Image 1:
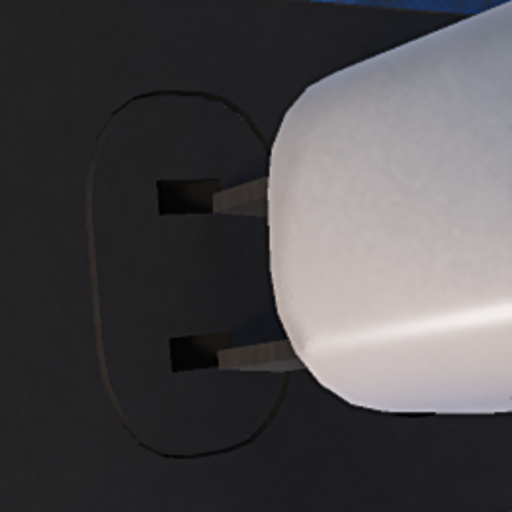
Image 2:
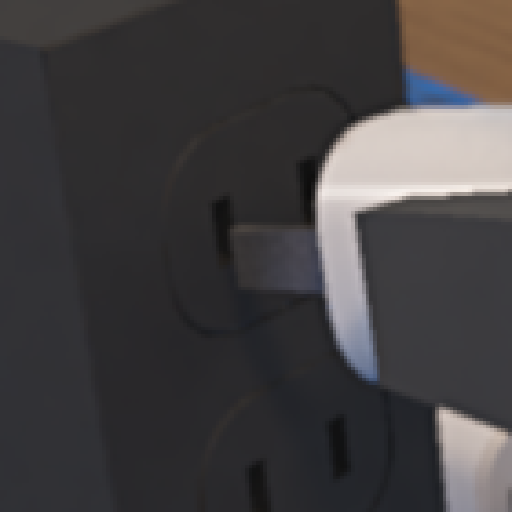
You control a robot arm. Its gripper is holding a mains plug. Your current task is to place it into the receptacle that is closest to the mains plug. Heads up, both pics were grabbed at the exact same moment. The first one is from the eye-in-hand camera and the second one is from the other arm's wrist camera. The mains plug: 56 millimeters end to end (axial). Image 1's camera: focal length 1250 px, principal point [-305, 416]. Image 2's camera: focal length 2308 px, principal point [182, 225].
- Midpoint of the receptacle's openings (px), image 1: [196, 274]
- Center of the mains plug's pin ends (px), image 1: [243, 284]
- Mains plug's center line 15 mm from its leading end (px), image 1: [399, 248]
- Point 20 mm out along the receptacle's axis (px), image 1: [440, 242]
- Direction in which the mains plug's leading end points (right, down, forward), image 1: [-0.32, 0.07, 0.95]
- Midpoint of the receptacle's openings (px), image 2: [267, 211]
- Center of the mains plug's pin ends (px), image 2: [278, 243]
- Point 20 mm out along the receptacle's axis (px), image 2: [408, 249]
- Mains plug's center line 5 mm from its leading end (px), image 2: [313, 244]
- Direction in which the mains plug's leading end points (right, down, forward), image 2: [-0.70, -0.01, 0.72]
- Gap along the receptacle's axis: 2.3 mm
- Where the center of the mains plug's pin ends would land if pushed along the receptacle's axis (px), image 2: [262, 239]
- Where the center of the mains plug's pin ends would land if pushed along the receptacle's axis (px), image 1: [219, 286]
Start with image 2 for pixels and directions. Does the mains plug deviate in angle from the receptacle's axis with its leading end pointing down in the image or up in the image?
Down
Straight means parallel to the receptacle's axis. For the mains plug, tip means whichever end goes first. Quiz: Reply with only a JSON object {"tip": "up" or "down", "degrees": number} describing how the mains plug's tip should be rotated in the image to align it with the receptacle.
{"tip": "up", "degrees": 11}
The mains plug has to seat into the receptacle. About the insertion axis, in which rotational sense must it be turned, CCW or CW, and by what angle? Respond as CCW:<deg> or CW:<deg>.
CCW:7
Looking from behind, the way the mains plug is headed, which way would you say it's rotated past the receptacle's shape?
Clockwise.
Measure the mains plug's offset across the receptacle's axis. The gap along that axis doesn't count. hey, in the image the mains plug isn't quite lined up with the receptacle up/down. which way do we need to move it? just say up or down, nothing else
up
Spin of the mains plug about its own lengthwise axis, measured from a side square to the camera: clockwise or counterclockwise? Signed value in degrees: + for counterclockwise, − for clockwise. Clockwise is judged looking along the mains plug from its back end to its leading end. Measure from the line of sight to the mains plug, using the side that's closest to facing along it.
14
